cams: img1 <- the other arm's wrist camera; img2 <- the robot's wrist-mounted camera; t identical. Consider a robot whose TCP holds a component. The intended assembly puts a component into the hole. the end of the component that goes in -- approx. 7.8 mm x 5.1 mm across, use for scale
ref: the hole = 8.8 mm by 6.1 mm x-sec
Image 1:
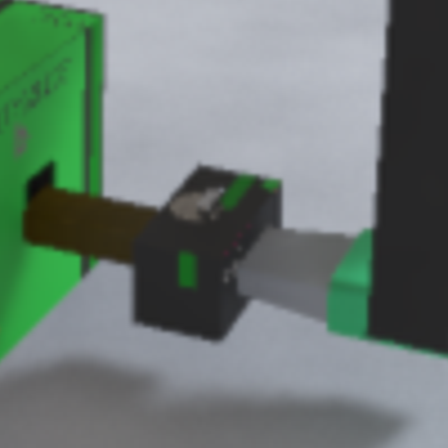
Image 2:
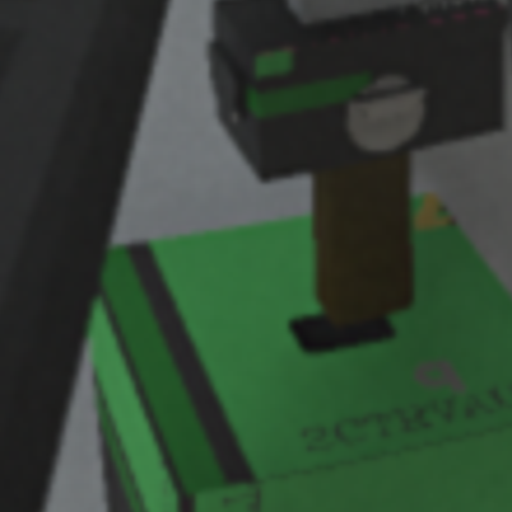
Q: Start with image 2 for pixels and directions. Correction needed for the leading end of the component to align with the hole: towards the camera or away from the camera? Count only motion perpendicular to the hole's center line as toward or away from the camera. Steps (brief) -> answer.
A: Image 2: tip at (364, 303), hole at (341, 328)
Image 1: tip at (35, 214), hole at (40, 190)
Let g be the gap along the axis, d the offset away from image 2's camera, and s the offset to the right in image 2
s ≈ 2.0 mm
In image 2 it looks 2.2 mm out along the axis: 0.82 g + 0.57 d = 2.2
In image 1 it looks 3.1 mm across the axis (down is positive): 0.98 d + 0.18 s = 3.1
Solving: g = 0.7 mm, d = 2.8 mm
Answer: towards
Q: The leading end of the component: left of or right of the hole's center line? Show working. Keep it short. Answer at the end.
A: Tip at (364, 303), hole at (341, 328)
Gap along the axis ≈ 0.8 mm
Pushed straight in, it lands at (364, 310)
Its miss has a component of 22.8 px right
Scale that way ≈ 11.33 px/mm
Offset = 22.8 / 11.33 = 2.0 mm
Answer: right
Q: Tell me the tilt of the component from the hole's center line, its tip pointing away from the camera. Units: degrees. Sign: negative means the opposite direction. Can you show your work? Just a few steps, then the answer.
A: If it were straight, the component would be seen about 56° from end-on
It's seen about 55° from end-on
Its back end leans 56 - 55 = 1° towards the camera, so its tip points away from the camera
Answer: +1
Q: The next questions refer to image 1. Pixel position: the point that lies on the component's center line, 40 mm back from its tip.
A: (329, 275)
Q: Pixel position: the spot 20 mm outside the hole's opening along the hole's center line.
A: (180, 221)
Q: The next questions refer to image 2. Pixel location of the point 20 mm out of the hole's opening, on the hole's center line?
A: (338, 132)
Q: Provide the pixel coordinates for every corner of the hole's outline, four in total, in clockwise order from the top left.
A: (283, 319), (377, 301), (400, 337), (304, 357)
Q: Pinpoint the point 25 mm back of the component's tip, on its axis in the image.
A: (358, 57)
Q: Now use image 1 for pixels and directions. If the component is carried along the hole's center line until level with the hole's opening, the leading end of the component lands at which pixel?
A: (30, 212)
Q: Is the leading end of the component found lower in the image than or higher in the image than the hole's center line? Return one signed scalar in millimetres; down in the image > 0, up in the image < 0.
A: +3.1
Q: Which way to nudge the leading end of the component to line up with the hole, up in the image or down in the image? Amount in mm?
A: up, 3.1 mm
